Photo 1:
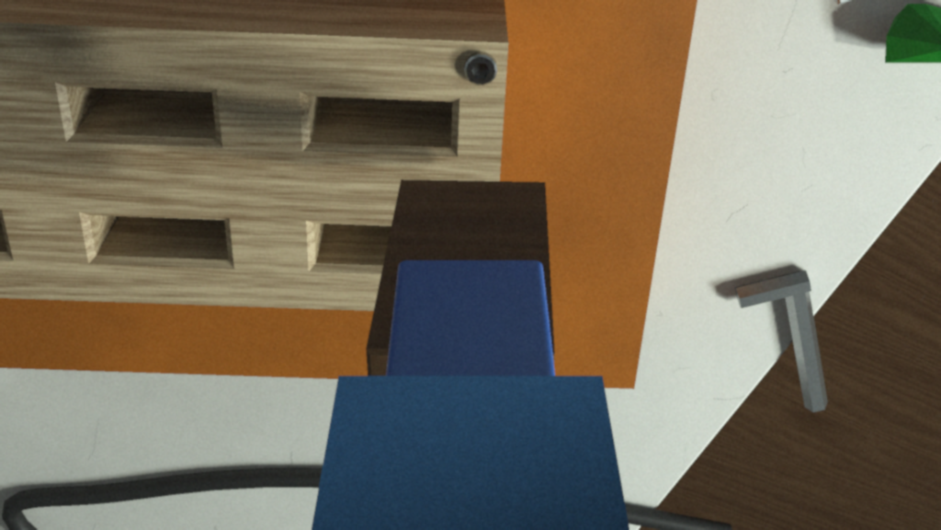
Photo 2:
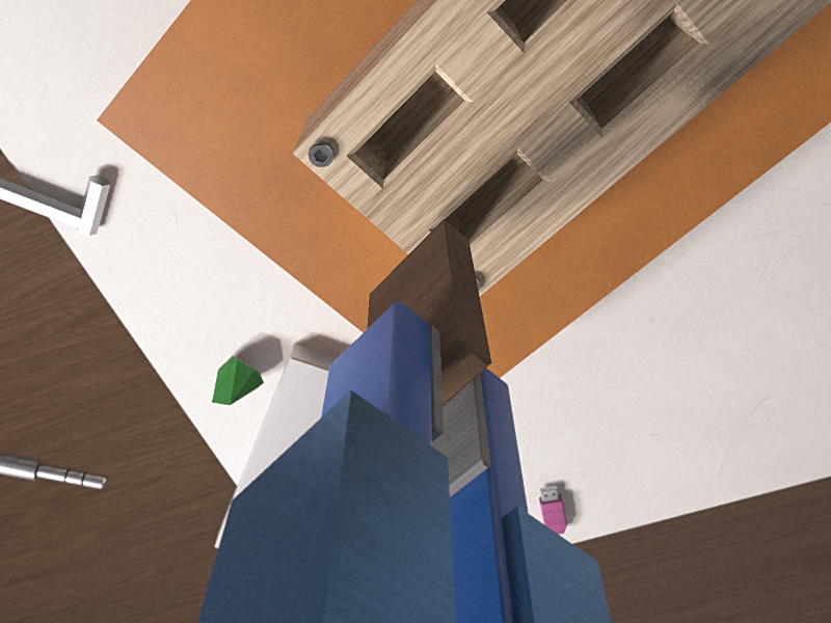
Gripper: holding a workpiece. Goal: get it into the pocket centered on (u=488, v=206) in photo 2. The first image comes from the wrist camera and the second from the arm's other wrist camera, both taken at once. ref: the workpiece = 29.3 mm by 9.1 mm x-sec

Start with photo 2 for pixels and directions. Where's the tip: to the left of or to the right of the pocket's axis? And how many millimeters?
21 mm left
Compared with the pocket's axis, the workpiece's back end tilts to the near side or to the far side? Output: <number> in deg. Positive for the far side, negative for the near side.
-1
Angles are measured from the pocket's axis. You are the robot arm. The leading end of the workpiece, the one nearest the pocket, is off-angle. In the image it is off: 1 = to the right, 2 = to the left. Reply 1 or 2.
2
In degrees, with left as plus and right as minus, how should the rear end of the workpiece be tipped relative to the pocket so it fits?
+2°
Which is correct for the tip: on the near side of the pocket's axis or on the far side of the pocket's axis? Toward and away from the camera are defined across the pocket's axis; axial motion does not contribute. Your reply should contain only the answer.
far side
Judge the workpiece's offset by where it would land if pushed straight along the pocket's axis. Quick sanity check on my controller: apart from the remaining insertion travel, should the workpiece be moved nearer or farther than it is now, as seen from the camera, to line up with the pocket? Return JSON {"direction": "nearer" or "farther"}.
{"direction": "nearer"}
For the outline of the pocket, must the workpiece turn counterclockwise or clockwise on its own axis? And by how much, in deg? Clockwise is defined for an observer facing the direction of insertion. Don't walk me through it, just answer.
2° clockwise
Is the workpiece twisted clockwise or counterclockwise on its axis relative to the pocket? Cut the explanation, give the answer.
counterclockwise
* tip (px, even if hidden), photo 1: (473, 198)
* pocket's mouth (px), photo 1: (379, 125)
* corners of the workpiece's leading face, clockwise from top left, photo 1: (404, 181), (541, 183), (540, 216), (406, 214)
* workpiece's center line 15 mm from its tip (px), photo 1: (470, 235)
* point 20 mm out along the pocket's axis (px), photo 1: (372, 166)
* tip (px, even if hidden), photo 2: (418, 266)
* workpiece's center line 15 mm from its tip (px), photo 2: (419, 293)
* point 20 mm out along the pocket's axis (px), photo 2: (494, 238)
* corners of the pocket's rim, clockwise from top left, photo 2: (435, 229), (517, 155), (543, 182), (462, 253)
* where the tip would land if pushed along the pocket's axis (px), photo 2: (418, 236)
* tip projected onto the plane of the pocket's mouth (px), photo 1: (472, 159)
